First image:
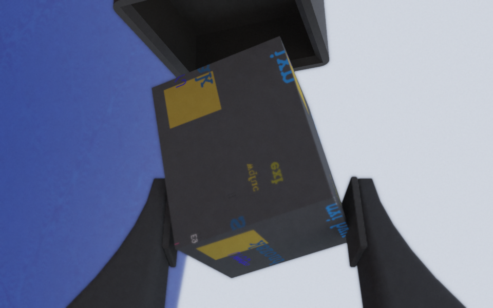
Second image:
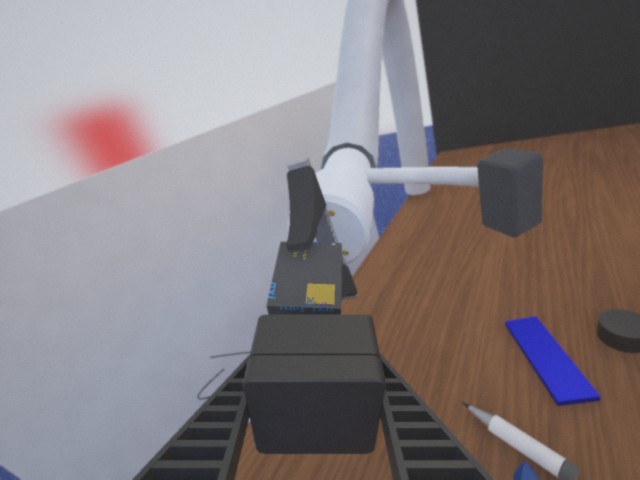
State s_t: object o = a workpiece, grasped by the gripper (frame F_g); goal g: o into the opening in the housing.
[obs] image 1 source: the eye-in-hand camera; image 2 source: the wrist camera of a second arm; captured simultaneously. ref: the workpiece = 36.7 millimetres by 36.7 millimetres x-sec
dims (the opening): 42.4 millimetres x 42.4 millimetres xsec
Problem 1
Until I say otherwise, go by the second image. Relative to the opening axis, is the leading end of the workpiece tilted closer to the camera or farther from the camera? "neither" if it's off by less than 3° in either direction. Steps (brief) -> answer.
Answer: Leading end at (305, 327)
30 mm back along its center line: (310, 282)
If it were straight, that would be at (307, 290)
The difference has a component of 8.9 px closer to the camera
At about 1.29 px/mm, that's 8.9 / 1.29 = 6.9 mm
Its tail end leans asin(6.9 / 30) = 13° that way, so its leading end points farther from the camera
Final answer: farther

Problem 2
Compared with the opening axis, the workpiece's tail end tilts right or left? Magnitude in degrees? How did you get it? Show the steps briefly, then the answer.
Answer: Leading end at (305, 327)
30 mm back along its center line: (310, 282)
If it were straight, that would be at (307, 290)
The difference has a component of 2.6 px right
At about 1.65 px/mm, that's 2.6 / 1.65 = 1.6 mm
Its tail end leans asin(1.6 / 30) = 3° that way, so its leading end points left
Final answer: right, 3°

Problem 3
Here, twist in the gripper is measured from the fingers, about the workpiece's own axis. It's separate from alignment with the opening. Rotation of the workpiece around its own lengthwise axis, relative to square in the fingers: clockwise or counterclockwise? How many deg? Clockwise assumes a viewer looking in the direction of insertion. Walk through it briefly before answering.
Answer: Across its leading end, its midline runs from (271, 325) to (340, 328)
Square in the fingers, that would run from (274, 331) to (338, 322)
So it's rolled about 19° counterclockwise
Final answer: counterclockwise, 19°
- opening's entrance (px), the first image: (231, 37)
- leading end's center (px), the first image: (237, 97)
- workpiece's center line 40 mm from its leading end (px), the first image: (268, 223)
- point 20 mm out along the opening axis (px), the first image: (231, 97)
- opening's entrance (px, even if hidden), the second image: (315, 353)
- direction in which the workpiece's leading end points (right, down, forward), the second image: [-0.06, 0.69, -0.72]
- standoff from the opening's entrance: 17.2 mm
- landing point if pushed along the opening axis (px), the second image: (304, 354)
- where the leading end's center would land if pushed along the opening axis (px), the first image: (236, 48)

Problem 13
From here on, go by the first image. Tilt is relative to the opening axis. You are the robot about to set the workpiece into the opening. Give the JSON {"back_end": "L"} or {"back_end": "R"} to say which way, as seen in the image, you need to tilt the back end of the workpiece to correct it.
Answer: {"back_end": "L"}

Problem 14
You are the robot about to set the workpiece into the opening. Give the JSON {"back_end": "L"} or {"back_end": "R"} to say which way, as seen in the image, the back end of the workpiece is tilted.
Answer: {"back_end": "R"}
